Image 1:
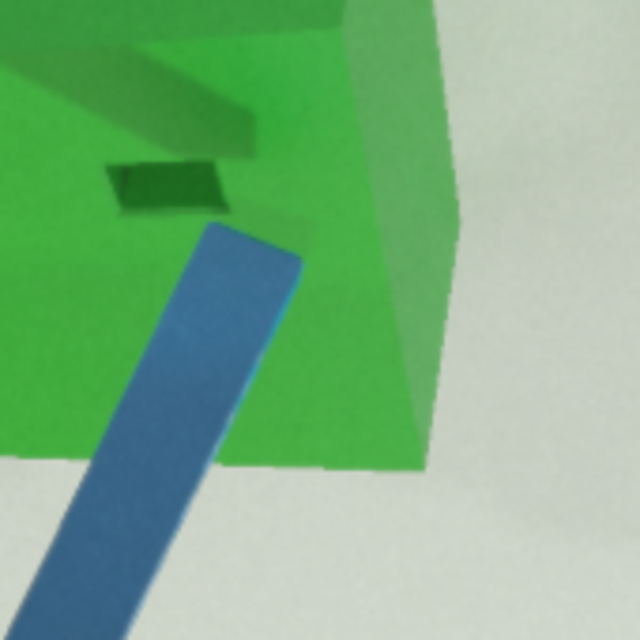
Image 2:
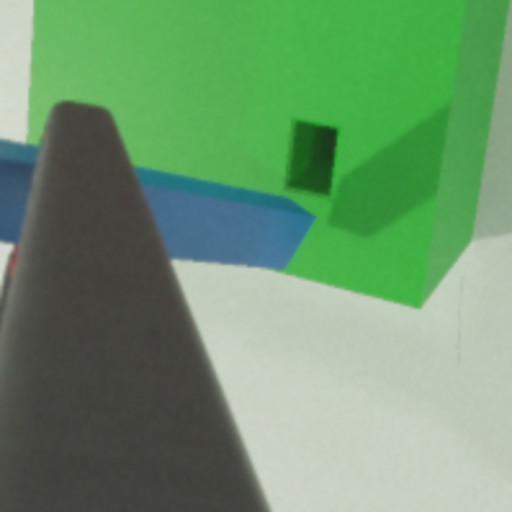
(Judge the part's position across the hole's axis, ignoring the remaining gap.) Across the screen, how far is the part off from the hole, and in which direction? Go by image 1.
9.9 mm to the right
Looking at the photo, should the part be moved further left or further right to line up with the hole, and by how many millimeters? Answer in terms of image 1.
Further left, 9.9 mm
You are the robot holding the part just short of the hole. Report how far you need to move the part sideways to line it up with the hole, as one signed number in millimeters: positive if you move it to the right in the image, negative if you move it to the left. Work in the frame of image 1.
-9.9 mm
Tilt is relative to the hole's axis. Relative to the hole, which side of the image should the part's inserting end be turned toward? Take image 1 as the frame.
Left
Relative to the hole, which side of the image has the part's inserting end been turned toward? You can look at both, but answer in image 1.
Right
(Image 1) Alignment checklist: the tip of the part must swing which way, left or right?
left
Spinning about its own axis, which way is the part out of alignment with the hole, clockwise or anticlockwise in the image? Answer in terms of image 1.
It's out clockwise.
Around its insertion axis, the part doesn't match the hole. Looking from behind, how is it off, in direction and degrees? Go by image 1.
Clockwise by 19°
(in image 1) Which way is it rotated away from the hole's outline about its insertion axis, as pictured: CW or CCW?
CW
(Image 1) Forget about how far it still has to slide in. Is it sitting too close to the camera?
Yes
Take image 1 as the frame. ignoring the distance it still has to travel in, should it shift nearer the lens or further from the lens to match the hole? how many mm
further from the lens, 3.5 mm
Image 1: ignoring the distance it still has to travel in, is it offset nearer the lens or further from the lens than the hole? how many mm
nearer the lens, 3.5 mm
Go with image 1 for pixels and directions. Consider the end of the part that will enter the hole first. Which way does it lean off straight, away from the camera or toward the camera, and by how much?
Toward the camera, 15°
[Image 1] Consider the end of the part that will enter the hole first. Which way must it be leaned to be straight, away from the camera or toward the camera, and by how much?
Away from the camera, 15°
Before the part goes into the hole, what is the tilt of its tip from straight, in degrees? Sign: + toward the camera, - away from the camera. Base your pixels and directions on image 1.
+15°
